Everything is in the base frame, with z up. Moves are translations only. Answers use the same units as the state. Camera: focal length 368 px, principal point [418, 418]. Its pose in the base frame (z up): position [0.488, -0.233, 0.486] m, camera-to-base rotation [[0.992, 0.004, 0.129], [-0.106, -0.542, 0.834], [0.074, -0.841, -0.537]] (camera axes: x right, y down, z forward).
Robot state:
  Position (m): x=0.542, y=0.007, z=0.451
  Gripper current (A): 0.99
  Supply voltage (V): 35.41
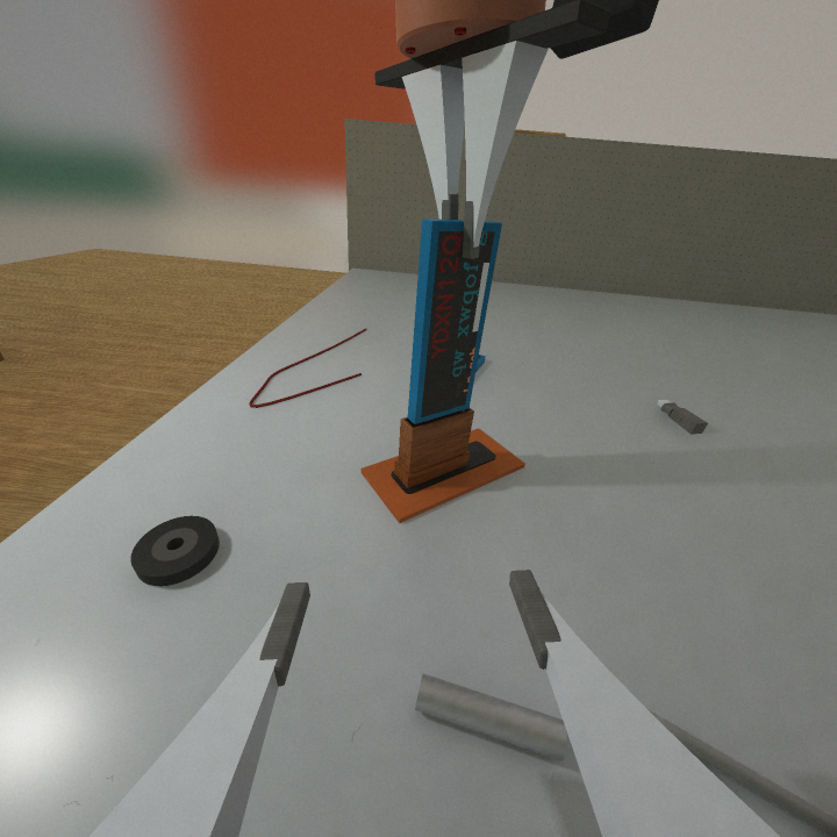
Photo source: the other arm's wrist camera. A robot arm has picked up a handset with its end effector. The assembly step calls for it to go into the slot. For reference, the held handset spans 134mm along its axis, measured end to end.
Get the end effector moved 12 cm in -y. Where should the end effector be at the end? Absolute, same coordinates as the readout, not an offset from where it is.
x=0.542, y=-0.113, z=0.451
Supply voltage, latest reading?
35.41 V
